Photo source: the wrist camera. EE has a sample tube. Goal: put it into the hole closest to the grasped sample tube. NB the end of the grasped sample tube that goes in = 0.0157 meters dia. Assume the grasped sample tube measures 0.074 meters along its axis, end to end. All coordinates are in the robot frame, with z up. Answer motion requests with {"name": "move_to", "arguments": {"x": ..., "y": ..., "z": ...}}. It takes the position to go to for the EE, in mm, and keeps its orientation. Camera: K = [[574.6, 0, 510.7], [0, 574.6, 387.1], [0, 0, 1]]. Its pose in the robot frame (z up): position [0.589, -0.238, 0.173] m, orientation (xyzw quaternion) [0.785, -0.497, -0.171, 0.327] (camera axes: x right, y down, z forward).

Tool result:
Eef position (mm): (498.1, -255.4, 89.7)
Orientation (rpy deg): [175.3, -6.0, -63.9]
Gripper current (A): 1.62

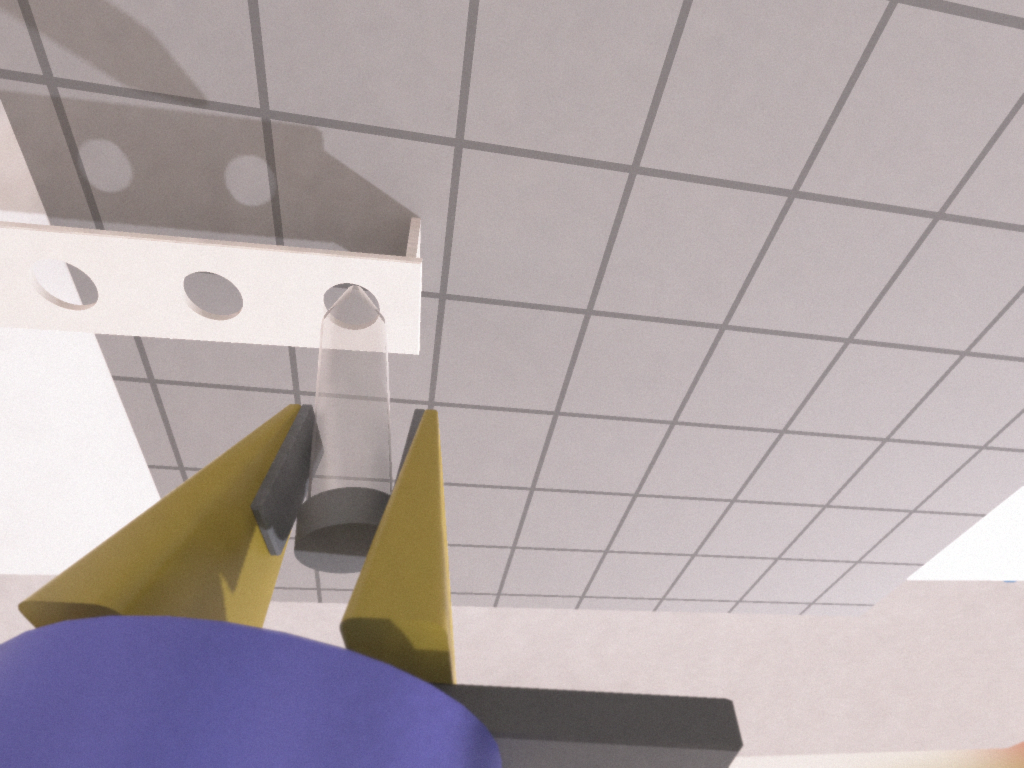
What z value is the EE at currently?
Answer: 89.7 mm

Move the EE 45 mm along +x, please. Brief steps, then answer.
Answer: Now at (498.1, -255.4, 89.7)
Move by (45.0, 0.0, 0.0)
x: 498.1 + 45.0 = 543.1
y: -255.4 + 0.0 = -255.4
z: 89.7 + 0.0 = 89.7
Final answer: {"name": "move_to", "arguments": {"x": 543.1, "y": -255.4, "z": 89.7}}
